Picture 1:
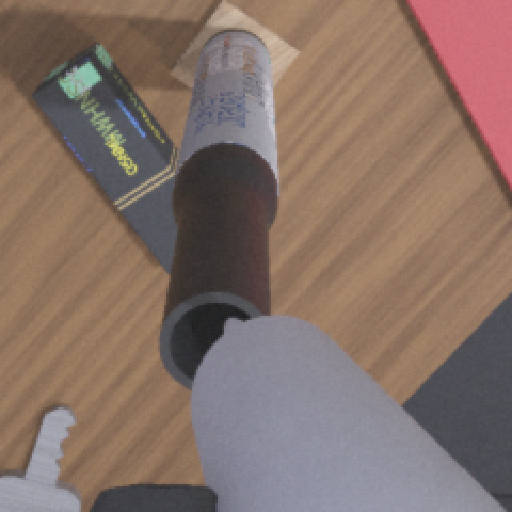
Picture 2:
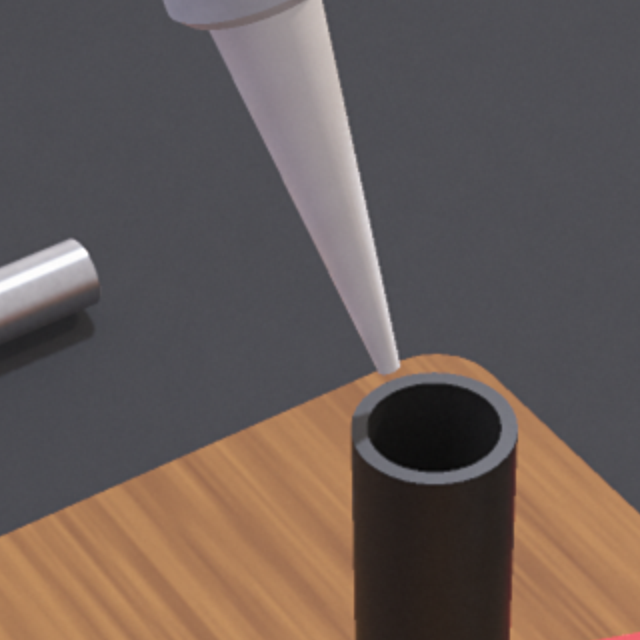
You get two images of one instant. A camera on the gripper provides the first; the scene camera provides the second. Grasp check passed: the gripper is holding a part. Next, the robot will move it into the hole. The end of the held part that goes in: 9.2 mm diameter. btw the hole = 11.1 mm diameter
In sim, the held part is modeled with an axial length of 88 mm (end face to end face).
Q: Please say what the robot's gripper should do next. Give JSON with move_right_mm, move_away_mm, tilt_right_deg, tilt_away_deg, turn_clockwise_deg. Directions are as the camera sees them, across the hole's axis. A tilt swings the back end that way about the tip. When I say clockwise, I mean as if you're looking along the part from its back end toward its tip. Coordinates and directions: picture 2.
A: {"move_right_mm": 3.7, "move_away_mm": -3.2, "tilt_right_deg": 17, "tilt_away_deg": -12, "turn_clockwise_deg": 0}
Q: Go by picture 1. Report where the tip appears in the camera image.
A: (232, 325)
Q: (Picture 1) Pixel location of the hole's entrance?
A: (215, 344)
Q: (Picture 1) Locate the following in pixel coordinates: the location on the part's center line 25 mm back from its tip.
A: (259, 374)
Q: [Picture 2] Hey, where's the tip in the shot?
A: (388, 368)
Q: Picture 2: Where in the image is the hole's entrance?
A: (434, 427)
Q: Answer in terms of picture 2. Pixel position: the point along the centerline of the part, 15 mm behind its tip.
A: (332, 207)
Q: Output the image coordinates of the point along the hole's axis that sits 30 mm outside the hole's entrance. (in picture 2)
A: (436, 123)
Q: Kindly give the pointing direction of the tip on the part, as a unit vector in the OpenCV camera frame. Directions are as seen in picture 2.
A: [0.31, 0.79, 0.53]
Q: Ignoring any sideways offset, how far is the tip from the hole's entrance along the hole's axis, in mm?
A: 3.5 mm
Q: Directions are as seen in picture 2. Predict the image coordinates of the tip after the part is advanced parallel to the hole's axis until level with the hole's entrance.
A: (389, 401)
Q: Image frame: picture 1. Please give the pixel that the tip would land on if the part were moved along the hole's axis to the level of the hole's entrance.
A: (233, 310)
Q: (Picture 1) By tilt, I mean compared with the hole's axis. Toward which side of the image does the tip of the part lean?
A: Left
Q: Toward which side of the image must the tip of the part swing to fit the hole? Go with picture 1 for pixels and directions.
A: Right
